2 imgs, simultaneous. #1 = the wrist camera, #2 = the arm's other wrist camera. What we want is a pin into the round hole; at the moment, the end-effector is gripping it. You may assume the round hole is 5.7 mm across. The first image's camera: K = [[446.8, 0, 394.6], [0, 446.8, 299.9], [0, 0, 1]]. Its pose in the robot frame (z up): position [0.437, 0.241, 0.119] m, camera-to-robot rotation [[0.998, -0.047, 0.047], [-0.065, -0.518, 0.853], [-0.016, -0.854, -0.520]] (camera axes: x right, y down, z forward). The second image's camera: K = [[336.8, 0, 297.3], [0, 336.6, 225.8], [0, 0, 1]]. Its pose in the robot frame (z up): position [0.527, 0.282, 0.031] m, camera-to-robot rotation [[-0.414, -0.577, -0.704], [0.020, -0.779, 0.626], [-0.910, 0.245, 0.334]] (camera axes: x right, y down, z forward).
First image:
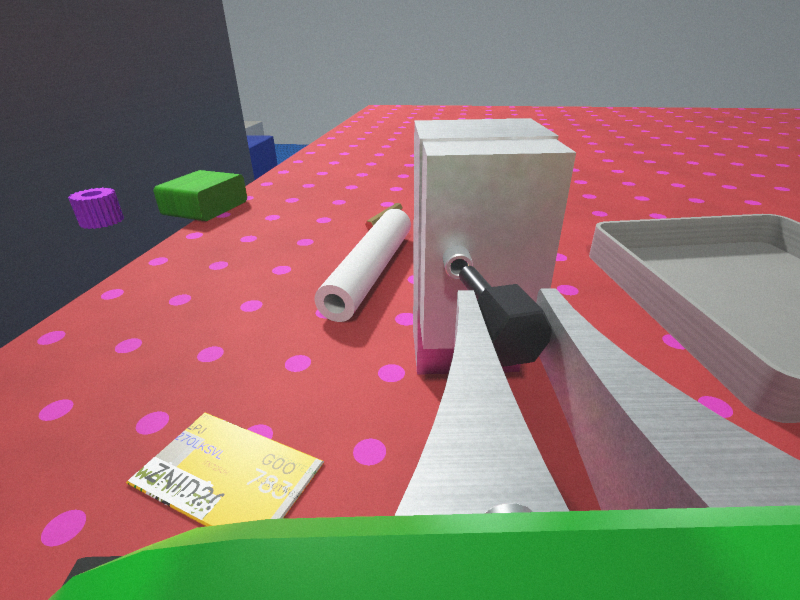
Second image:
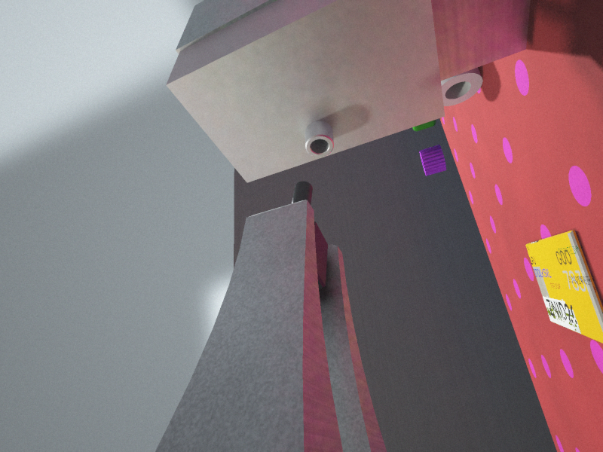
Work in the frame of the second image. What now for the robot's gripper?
Tilt the pin's back end 6 degrees right and 10 degrees away from the camera, pivoting on its leading end. Move the pin 5.2 mm right and 2.2 mm towards the camera. Then push it straight in.
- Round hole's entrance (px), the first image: (459, 267)
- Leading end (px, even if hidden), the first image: (467, 273)
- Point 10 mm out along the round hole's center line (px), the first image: (463, 282)
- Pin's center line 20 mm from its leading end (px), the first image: (495, 308)
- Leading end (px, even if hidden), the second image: (303, 187)
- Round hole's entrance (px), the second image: (319, 146)
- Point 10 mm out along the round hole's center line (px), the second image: (320, 169)
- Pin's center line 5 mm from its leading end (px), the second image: (302, 198)
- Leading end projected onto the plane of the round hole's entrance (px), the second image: (303, 152)
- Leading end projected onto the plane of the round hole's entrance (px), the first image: (459, 251)
